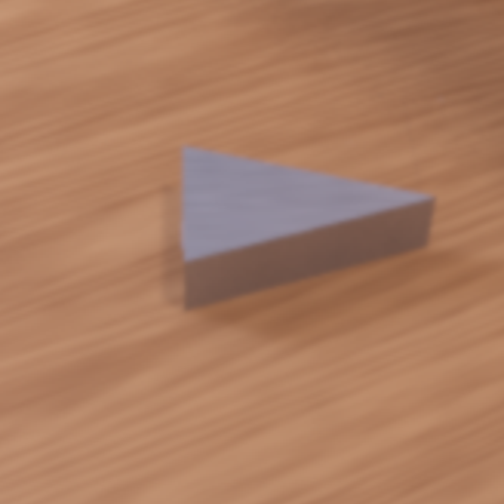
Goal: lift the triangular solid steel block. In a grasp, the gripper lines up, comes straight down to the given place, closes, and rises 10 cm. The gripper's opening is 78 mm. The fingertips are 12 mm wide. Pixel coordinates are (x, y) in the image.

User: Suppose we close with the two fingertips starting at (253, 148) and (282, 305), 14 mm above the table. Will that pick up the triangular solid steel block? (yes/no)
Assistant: yes
